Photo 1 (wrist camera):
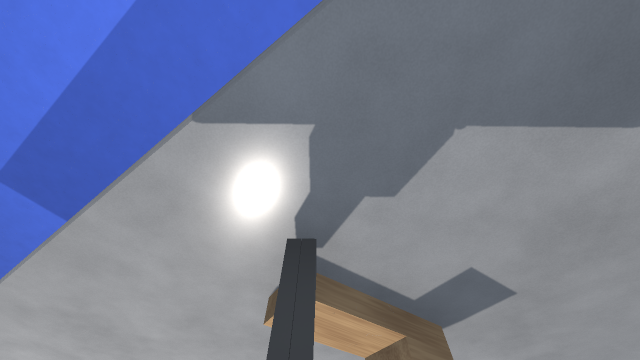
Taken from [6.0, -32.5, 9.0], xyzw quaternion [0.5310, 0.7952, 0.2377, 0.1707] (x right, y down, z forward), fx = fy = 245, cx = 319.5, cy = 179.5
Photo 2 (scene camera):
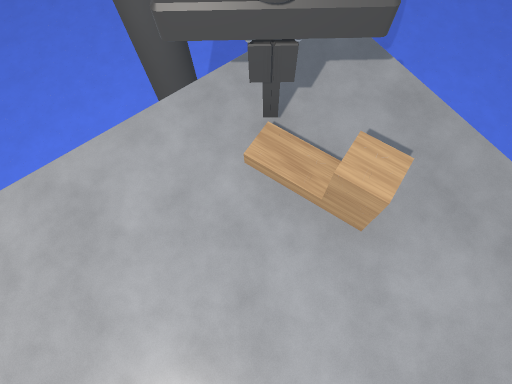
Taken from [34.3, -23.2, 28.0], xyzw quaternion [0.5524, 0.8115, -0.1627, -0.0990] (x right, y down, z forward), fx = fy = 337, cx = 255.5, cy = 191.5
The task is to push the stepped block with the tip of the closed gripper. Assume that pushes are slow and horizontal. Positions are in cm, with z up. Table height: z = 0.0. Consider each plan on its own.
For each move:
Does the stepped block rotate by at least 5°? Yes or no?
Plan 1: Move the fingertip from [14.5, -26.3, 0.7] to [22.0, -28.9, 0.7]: Yes
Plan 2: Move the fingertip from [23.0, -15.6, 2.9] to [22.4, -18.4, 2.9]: No
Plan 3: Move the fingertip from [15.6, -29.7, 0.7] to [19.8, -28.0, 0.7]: Yes
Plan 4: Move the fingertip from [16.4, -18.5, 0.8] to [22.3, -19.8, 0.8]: Yes
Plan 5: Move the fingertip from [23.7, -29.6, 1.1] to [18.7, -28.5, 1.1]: Yes
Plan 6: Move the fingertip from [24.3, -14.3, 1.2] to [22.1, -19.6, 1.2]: No
